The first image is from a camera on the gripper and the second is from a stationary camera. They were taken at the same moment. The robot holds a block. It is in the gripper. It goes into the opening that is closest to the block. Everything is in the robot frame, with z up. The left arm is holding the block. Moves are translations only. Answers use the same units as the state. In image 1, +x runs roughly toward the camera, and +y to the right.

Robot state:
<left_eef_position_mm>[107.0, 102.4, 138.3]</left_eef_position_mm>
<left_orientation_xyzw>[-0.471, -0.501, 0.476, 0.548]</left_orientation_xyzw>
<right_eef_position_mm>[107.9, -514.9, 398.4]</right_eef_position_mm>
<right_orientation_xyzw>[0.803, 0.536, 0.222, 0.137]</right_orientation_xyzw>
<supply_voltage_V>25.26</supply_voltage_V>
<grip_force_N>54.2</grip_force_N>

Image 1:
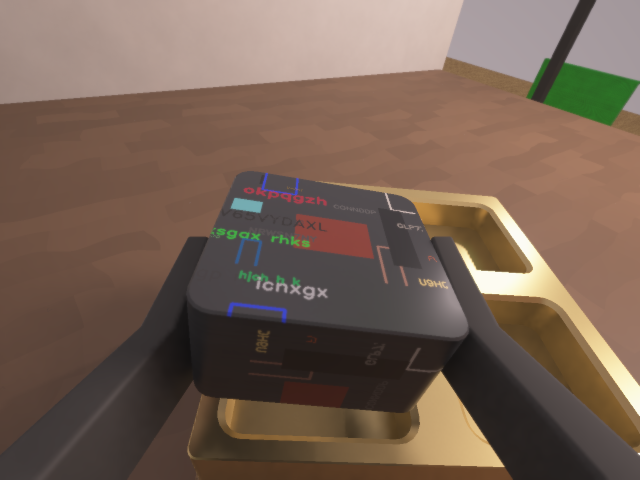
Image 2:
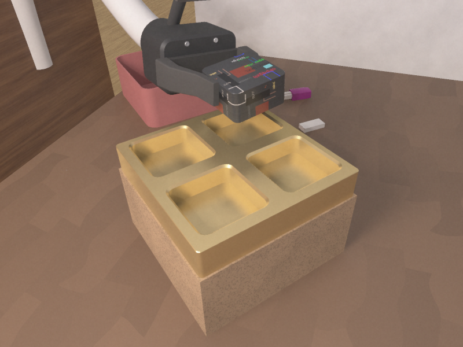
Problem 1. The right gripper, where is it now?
[107.9, -514.9, 398.4]
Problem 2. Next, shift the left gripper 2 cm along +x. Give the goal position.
[127.0, 102.4, 138.3]
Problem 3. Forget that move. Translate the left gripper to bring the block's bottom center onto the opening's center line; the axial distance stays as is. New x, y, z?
[104.2, 107.8, 138.3]
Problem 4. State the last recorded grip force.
54.2 N
